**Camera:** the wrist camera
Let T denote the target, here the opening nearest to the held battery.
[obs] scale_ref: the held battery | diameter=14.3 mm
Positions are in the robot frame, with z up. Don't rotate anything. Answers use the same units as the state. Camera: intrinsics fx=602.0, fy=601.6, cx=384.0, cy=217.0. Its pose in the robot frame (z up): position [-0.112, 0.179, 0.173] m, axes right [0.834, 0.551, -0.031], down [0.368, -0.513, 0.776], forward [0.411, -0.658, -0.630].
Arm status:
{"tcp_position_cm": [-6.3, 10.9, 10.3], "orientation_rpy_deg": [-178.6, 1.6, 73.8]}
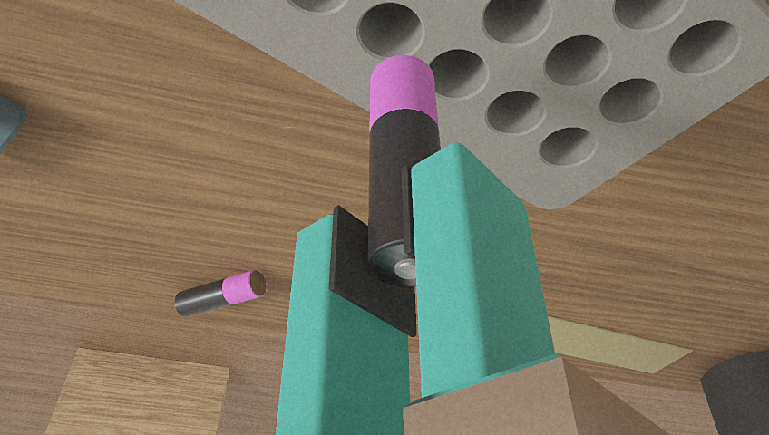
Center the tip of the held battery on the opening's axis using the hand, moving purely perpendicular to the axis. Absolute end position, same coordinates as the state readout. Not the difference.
[-6.5, 10.7, 10.3]
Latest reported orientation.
[-178.6, 1.6, 73.8]
